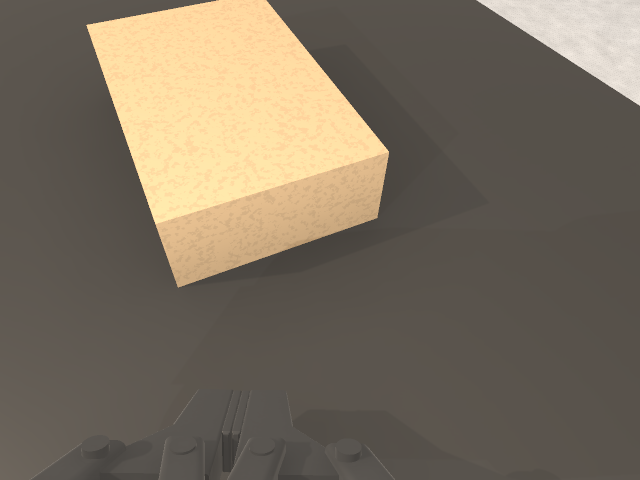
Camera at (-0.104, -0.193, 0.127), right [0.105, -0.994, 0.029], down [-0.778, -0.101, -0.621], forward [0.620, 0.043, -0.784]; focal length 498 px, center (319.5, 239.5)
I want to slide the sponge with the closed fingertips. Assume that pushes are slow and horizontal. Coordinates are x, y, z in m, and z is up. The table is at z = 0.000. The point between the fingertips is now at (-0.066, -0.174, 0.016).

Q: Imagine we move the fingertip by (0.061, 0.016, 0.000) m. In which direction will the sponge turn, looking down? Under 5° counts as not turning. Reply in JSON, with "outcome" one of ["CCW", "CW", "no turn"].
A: {"outcome": "no turn"}
